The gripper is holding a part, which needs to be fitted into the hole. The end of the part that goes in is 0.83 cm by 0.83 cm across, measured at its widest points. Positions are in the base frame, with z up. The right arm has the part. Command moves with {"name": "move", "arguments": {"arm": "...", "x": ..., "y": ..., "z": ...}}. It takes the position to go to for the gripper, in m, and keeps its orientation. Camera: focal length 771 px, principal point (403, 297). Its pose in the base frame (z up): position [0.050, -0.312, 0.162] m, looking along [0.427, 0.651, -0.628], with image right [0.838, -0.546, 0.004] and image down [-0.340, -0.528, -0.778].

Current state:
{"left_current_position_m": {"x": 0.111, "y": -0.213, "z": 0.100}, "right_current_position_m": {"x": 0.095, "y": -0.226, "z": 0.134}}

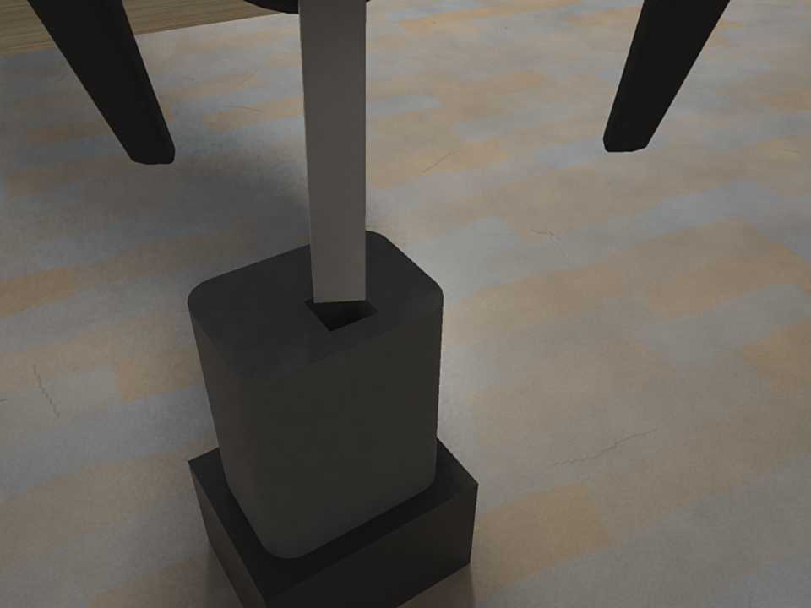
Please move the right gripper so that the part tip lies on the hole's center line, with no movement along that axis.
{"name": "move", "arguments": {"arm": "right", "x": 0.096, "y": -0.225, "z": 0.134}}
